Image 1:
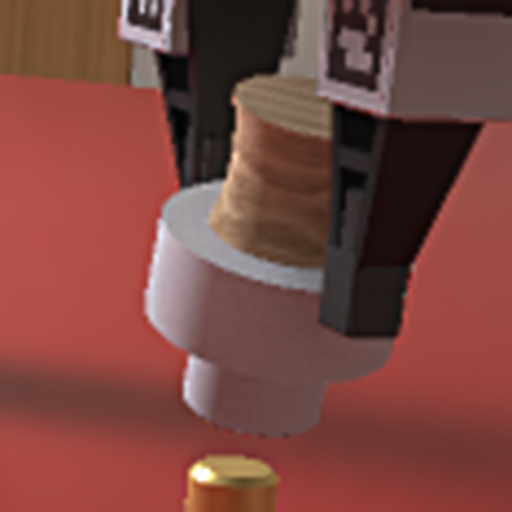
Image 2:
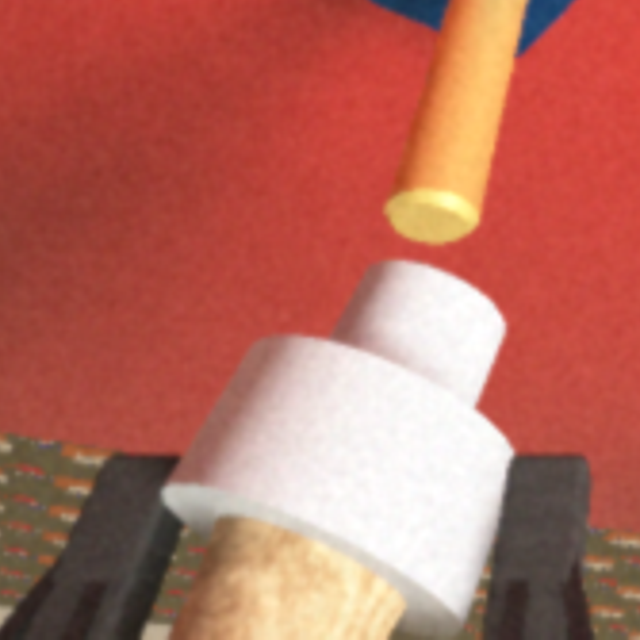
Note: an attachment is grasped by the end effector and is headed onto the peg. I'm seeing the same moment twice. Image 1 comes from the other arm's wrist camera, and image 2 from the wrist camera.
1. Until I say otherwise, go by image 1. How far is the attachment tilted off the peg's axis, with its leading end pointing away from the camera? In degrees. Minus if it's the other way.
+13
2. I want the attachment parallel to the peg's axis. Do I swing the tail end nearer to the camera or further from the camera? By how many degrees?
13° further
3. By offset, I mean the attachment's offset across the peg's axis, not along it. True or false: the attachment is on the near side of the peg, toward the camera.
False
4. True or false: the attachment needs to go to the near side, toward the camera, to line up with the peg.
True
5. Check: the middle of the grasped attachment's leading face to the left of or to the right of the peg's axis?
Right
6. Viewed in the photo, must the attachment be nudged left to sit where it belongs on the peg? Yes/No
Yes
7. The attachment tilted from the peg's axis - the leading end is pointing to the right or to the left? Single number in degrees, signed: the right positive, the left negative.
-6
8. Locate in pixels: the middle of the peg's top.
(235, 466)
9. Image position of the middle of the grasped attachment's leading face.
(250, 403)
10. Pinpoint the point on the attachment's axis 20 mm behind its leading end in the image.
(280, 270)
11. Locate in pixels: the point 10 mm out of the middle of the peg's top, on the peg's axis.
(243, 395)
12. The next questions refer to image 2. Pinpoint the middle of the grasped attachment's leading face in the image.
(435, 301)
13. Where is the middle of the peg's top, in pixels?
(429, 223)
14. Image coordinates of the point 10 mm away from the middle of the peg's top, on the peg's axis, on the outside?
(407, 307)
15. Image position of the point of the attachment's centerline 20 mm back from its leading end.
(341, 499)
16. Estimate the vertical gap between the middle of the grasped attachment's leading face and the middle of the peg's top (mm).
8.2
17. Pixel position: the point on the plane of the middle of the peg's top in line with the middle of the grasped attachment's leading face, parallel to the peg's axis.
(451, 233)
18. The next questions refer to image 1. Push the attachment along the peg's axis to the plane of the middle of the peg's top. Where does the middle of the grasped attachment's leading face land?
(244, 461)
